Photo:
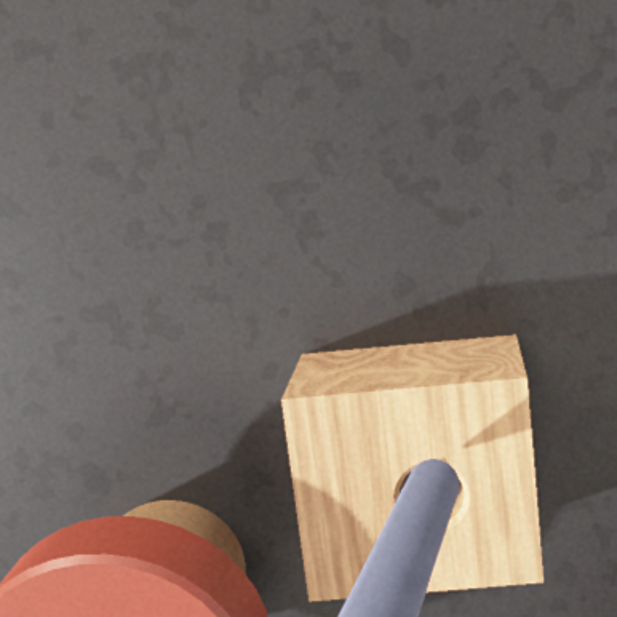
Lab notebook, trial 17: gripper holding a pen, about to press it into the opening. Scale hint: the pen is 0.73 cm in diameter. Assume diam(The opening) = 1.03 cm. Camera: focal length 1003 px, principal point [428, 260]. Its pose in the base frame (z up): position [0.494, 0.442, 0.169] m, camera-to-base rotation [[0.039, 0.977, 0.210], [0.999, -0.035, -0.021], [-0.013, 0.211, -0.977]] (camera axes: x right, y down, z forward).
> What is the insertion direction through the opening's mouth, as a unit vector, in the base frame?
[0.00, 0.00, -1.00]

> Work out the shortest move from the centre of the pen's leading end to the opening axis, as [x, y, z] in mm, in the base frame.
[7.2, -2.2, 0.0]

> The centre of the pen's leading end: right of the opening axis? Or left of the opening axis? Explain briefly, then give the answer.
Leading end at [444, 460], opening at [431, 497]
Gap along the axis ≈ 2.4 mm
Pushed straight in, it lands at [444, 453]
Its miss has a component of 12.0 px right
Scale that way ≈ 6.41 px/mm
Offset = 12.0 / 6.41 = 1.9 mm
Answer: right

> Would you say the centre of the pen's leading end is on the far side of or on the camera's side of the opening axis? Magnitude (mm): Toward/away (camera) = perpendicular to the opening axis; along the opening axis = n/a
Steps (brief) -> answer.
Leading end at [444, 460], opening at [431, 497]
Gap along the axis ≈ 2.4 mm
Pushed straight in, it lands at [444, 453]
Its miss has a component of 43.7 px towards the camera
Scale that way ≈ 5.97 px/mm
Offset = 43.7 / 5.97 = 7.3 mm
Answer: camera's side, 7.3 mm

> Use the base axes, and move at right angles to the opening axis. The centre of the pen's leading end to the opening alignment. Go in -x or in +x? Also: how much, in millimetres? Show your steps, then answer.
Move right ≈ -1.9 mm, along [0.05, 1.00, 0.00]
Move away from the camera ≈ 7.3 mm, along [1.00, -0.05, 0.00]
x: -1.9 × 0.05 + 7.3 × 1.0 = 7.2 mm
Answer: +x, 7.2 mm

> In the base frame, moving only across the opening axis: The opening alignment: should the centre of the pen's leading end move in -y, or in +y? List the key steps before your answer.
Move right ≈ -1.9 mm, along [0.05, 1.00, 0.00]
Move away from the camera ≈ 7.3 mm, along [1.00, -0.05, 0.00]
y: -1.9 × 1.0 + 7.3 × -0.05 = -2.3 mm
Answer: -y

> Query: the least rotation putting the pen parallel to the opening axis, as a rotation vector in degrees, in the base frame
[-7, 7, 0]

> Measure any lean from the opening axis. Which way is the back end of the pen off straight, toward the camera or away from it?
Toward the camera, by 6°.

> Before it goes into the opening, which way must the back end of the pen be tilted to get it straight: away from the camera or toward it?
The back end must be tilted 6° away from the camera.
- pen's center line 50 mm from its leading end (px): [385, 602]
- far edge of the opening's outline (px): [431, 527]
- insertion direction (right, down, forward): [0.01, -0.21, 0.98]
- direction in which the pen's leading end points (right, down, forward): [0.14, -0.10, 0.99]
